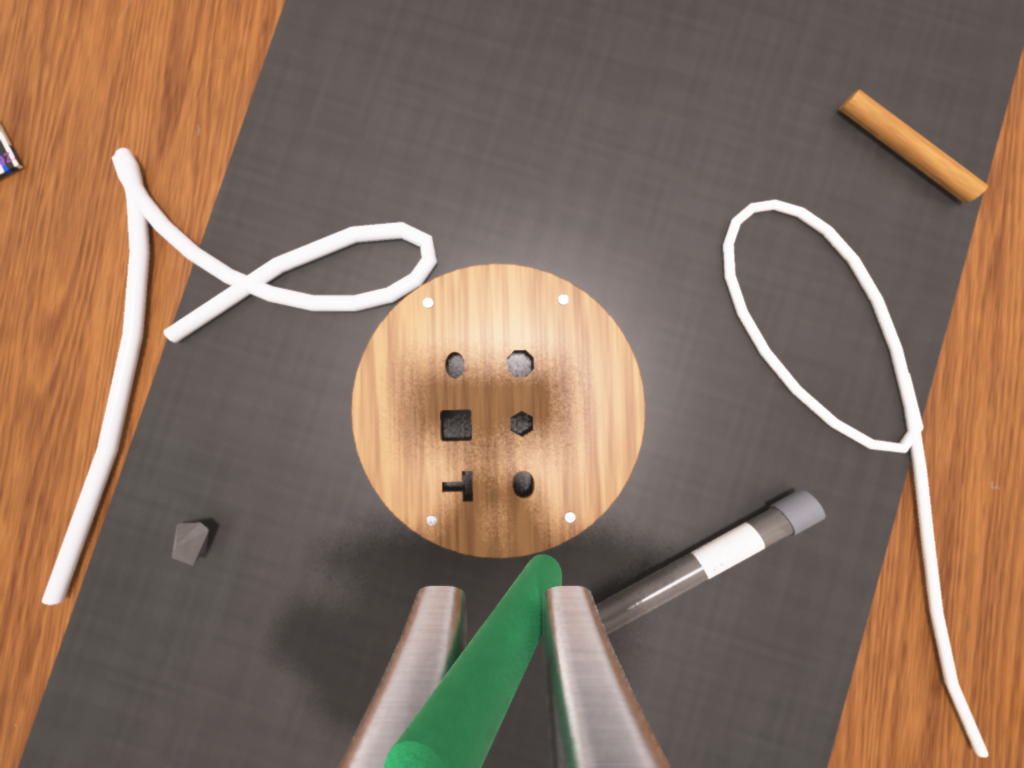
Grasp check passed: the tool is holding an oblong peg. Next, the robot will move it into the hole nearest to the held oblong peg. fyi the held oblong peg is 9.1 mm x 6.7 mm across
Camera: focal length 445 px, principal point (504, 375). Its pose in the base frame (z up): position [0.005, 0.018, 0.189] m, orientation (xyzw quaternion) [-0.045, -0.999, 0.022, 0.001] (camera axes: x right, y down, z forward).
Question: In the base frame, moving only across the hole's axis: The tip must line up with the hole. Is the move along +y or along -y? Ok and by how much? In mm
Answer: -y, 0.3 mm
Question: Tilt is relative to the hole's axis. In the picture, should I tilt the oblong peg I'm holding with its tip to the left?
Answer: Yes
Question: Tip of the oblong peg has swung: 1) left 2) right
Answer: 2
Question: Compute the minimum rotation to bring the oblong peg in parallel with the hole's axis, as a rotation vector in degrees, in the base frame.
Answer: [-2, -18, 0]
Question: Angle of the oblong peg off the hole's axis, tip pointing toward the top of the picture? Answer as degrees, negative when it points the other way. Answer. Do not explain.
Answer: -0.4
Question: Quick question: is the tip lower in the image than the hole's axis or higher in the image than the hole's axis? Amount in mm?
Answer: lower, 0.3 mm
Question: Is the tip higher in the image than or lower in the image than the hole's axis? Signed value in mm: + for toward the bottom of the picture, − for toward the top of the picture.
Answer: 0.3
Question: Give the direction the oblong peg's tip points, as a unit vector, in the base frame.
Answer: [-0.31, 0.03, -0.95]
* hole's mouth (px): (523, 485)
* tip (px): (544, 578)
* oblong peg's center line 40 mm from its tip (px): (459, 724)
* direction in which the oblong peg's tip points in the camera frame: [0.31, 0.05, 0.95]
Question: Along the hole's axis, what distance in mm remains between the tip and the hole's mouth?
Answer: Unclear when looking along the axis: roughly 73 to 91 mm. A side view would help.
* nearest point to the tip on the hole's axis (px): (543, 576)
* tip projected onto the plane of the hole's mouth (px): (524, 486)
